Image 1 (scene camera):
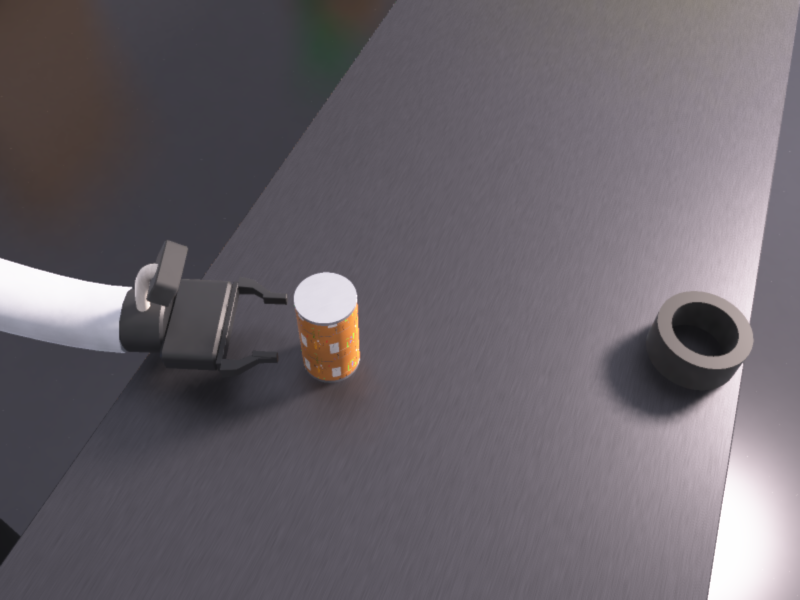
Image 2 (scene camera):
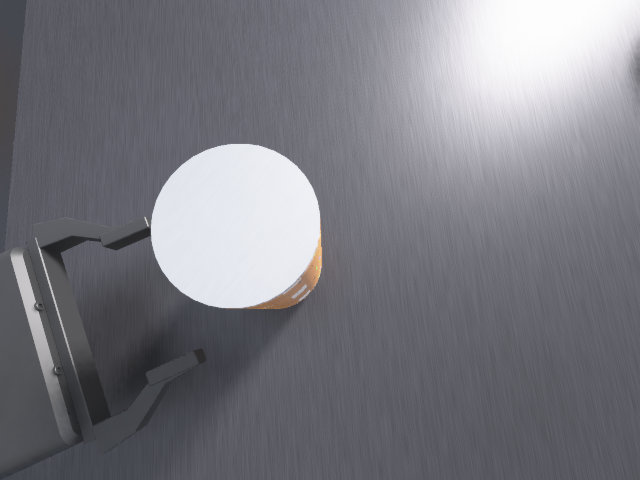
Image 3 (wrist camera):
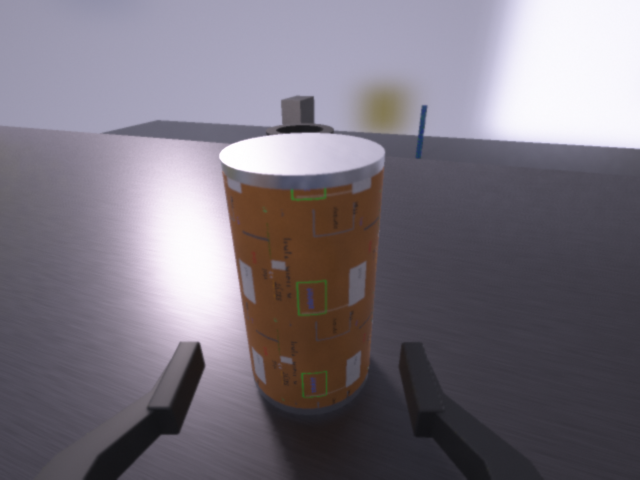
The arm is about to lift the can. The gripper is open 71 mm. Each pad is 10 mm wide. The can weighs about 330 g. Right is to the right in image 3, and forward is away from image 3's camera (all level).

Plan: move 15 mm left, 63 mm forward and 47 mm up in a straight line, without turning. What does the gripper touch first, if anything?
The can
